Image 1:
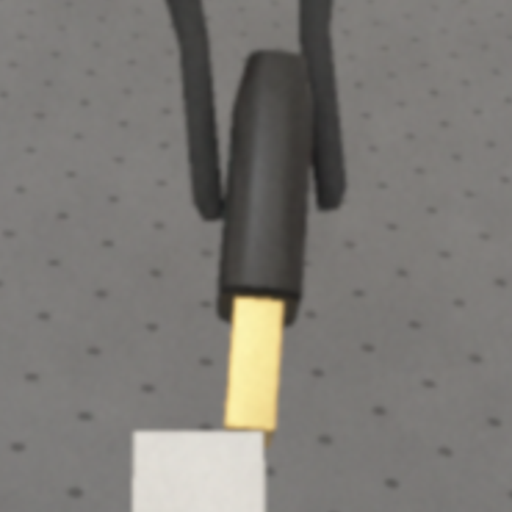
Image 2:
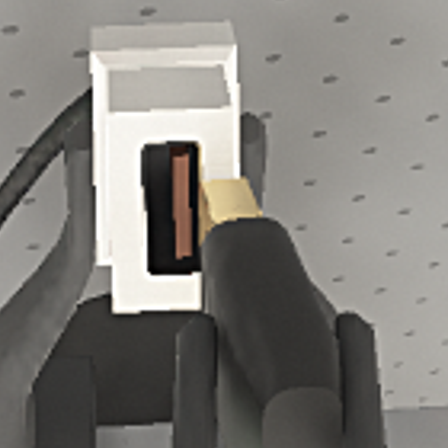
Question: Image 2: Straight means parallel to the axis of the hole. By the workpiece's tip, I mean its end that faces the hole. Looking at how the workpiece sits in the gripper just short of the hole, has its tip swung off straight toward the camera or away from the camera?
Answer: Its tip has swung 3° toward the camera.
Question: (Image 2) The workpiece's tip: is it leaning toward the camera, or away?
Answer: toward
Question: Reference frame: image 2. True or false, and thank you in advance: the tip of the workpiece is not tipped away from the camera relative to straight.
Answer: True
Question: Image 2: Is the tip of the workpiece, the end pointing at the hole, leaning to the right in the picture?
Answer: No
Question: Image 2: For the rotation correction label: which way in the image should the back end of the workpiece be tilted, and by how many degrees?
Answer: Left, 5°
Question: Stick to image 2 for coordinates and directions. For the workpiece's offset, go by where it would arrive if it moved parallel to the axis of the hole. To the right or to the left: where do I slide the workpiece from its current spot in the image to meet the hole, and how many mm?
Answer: To the left, 4 mm
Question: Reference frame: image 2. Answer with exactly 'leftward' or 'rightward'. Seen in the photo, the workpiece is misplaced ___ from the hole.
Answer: rightward
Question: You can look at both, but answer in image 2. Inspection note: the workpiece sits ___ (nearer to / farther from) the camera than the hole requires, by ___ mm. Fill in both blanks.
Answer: Farther from, 3 mm
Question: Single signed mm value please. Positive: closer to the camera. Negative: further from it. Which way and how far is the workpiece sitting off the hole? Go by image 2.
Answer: -3
